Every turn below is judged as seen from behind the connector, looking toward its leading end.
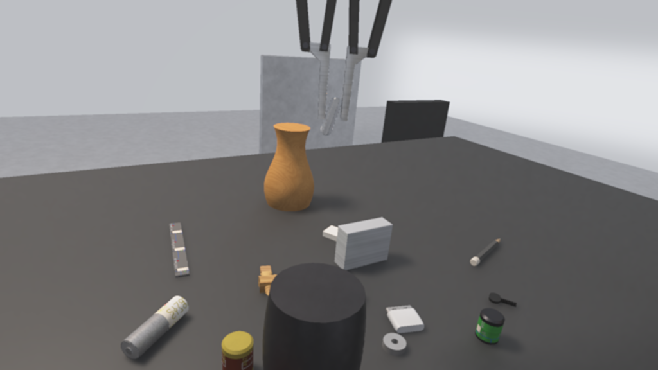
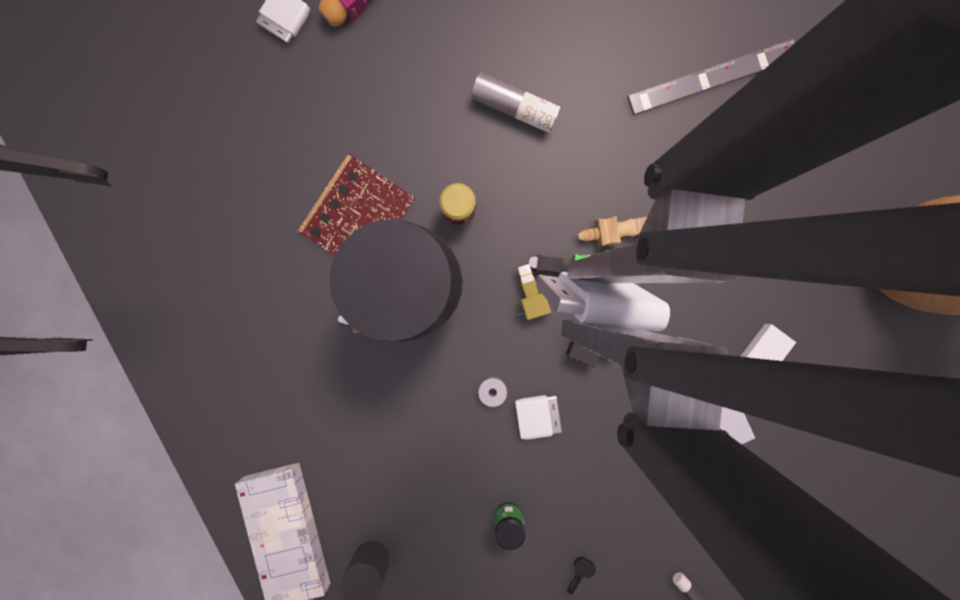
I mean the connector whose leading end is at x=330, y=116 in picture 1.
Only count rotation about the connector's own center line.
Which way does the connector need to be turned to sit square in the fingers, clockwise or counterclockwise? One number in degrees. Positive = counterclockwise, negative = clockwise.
-15
